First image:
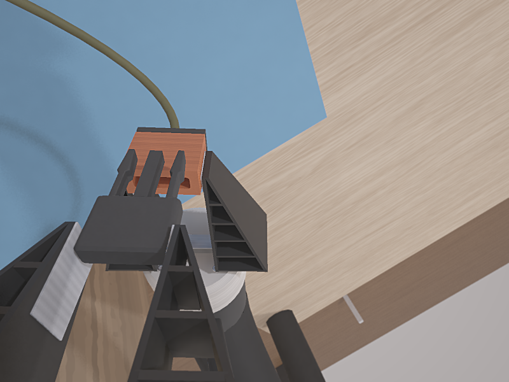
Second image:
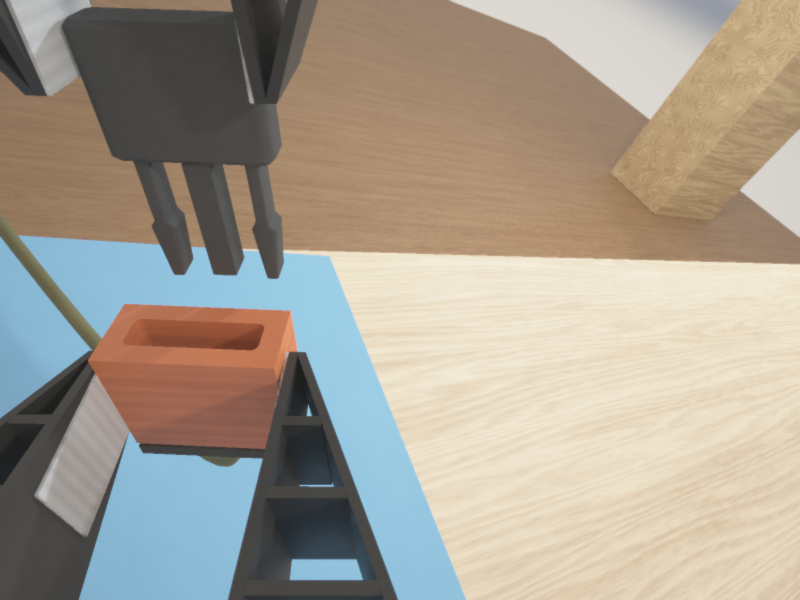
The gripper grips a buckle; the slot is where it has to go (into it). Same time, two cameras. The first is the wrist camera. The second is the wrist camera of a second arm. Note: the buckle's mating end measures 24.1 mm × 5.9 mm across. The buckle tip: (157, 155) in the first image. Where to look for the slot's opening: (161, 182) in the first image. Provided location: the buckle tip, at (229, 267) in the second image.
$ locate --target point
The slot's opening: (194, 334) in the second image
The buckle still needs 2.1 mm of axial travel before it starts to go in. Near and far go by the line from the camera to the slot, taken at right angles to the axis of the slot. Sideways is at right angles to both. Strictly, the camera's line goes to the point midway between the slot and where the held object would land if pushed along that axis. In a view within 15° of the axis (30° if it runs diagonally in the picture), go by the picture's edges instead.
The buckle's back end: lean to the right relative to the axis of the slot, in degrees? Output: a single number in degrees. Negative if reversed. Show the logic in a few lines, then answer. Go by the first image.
Leading end at (157, 155)
30 mm back along its center line: (138, 213)
If it were straight, that would be at (138, 213)
The difference has a component of 0.0 px to the left
At about 3.15 px/mm, that's 0.0 / 3.15 = 0.0 mm
Its back end leans asin(0.0 / 30) = 0° that way
Answer: 0
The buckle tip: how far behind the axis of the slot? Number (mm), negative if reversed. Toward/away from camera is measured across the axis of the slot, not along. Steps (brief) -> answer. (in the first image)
The first image: leading end at (157, 155), slot at (161, 182)
The second image: leading end at (229, 267), slot at (194, 334)
Let g be the gap along the axis, d the offset away from the first image's camera, and s the offset to the right in the first image
s ≈ -4.7 mm
In the first image it looks -10.0 mm out along the axis: 0.73 g + 0.68 d + 0.01 s = -10.0
In the second image it looks 10.8 mm out along the axis: 0.74 g - 0.4 d - 0.55 s = 10.8
Solving: g = 2.0 mm, d = -16.8 mm
Answer: -16.8
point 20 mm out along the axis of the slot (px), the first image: (150, 217)
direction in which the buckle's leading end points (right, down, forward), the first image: [0.01, -0.72, 0.69]
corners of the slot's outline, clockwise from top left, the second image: (136, 318), (265, 324), (257, 350), (120, 344)
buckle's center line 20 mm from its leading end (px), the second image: (207, 182)
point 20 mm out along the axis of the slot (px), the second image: (163, 247)
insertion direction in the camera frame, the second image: [-0.02, 0.74, 0.67]
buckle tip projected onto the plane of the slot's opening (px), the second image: (231, 275)
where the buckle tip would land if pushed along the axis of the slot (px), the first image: (158, 152)
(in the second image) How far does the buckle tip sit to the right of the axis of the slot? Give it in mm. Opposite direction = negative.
+9.8
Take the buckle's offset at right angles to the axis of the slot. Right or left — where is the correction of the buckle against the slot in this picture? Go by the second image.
Left
